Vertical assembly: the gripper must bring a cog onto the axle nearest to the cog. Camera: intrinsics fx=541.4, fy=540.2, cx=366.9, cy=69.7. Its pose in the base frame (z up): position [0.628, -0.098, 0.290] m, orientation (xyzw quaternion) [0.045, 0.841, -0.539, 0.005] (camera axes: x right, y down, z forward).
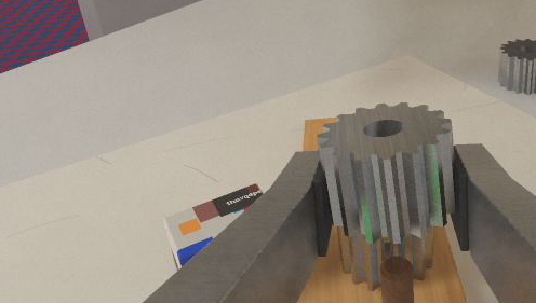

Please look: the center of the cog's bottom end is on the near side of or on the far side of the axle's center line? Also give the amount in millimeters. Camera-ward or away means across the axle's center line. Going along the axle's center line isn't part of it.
far side, 1.2 mm

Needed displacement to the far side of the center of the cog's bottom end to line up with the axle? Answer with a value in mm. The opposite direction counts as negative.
-1.2

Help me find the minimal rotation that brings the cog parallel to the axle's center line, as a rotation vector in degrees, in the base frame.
[-7, -3, 0]

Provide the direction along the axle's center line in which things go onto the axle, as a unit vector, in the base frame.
[0.00, 0.00, -1.00]

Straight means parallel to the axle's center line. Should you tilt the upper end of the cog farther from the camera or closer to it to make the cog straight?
closer

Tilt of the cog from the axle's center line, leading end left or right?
right

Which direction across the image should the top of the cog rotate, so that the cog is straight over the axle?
Right
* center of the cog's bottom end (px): (393, 204)
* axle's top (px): (396, 265)
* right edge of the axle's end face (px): (408, 264)
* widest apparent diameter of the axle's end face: 24 px
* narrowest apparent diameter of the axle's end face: 18 px
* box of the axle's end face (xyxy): [384, 256, 408, 274]
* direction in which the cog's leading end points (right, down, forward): [0.12, 0.94, 0.31]
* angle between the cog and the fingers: 81 degrees
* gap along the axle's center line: 20.4 mm
